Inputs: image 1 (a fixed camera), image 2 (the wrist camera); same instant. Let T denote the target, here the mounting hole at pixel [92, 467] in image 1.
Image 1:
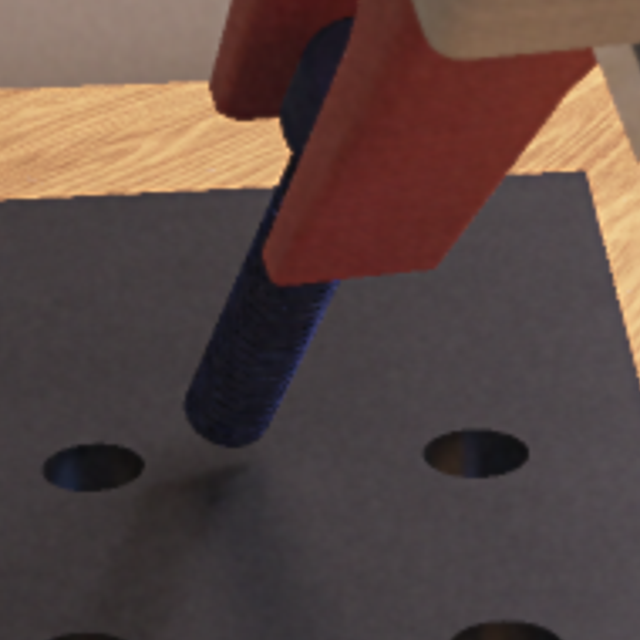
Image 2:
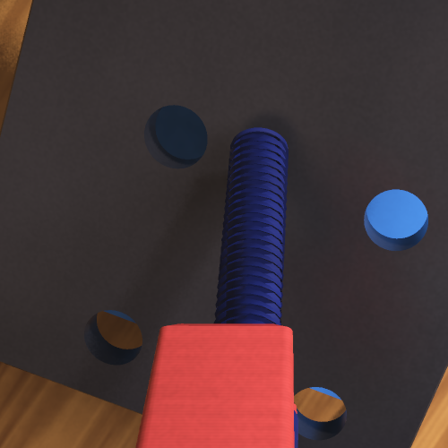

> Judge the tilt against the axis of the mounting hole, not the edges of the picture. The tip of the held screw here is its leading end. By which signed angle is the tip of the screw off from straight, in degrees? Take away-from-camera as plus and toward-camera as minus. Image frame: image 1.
+31°
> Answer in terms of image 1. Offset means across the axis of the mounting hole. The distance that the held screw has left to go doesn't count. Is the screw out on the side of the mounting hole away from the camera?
Yes
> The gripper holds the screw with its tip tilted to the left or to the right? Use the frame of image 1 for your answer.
The tip is tilted to the left.
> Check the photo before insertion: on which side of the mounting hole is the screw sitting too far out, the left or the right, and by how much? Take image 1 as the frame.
The right, 15 mm
